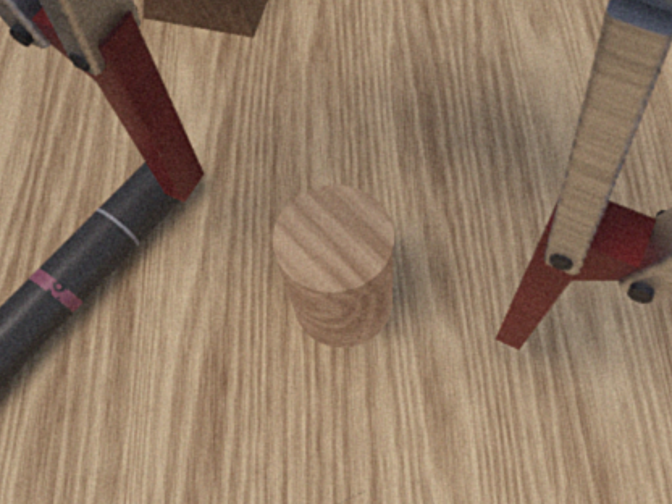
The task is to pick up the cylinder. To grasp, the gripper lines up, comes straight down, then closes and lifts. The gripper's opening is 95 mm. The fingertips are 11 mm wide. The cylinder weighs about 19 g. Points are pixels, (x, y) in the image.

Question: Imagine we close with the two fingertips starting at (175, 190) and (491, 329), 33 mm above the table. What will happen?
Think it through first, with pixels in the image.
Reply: Way in: clear.
The fingers overlap it by 9 mm from their tips.
Width at the pads: 30 mm
Once gripped, the pads press on it head-on.
Weight: about 19 g
Center of mass: (339, 272), 2 mm horizontally from the middle of where it's gripped
The pads can hold that.
Answer: It's held firmly, and lifts cleanly.
